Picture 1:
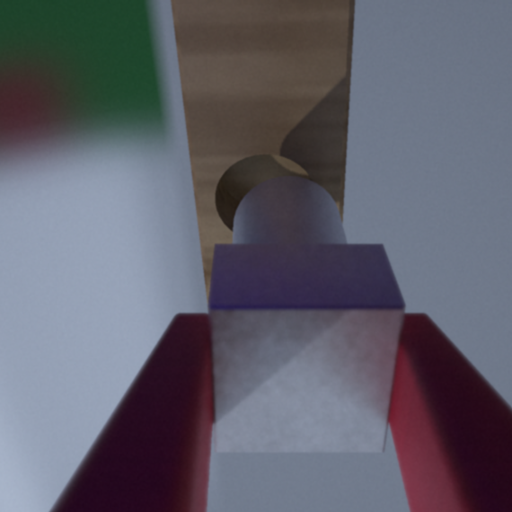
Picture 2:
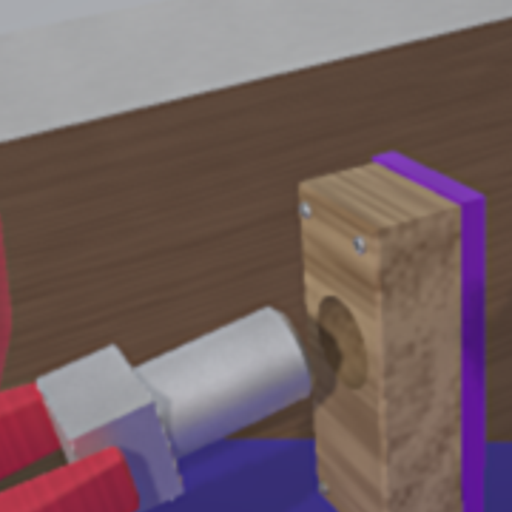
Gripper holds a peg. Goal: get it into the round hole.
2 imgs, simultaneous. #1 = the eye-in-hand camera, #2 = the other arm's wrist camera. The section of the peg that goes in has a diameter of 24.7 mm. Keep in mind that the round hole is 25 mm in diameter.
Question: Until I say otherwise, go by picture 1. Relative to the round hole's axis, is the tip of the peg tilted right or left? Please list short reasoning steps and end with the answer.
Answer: Tip at x=286, y=224
50 mm back along its center line: x=298, y=343
If it were straight, that would be at x=286, y=382
The difference has a component of 10.2 px right
At about 5.74 px/mm, that's 10.2 / 5.74 = 1.8 mm
Its back end leans asin(1.8 / 50) = 2° that way, so its tip points left
Answer: left
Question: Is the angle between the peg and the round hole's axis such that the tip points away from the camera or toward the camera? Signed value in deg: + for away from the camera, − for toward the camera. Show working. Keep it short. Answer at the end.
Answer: If it were straight, the peg would be seen about 34° from end-on
It's seen about 24° from end-on
Its back end leans 34 - 24 = 10° toward the camera, so its tip points away from the camera
Answer: 10
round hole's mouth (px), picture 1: x=265, y=200
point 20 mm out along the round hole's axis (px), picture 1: x=263, y=249
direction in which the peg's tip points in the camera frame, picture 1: [0.00, -0.55, 0.83]
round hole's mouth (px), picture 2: x=341, y=342
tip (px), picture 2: x=293, y=348
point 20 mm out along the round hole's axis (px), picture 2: x=271, y=365
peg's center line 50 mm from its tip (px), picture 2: x=114, y=433
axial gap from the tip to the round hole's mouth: 11.2 mm
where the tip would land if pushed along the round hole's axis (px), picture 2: x=331, y=336
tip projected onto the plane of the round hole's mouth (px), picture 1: x=286, y=198
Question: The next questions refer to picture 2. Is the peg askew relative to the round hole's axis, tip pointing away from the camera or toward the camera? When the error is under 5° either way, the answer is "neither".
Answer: toward
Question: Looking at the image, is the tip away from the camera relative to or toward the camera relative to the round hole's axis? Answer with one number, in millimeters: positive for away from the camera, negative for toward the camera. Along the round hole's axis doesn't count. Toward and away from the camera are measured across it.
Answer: 4.6
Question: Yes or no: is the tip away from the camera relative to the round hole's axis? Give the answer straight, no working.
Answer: yes
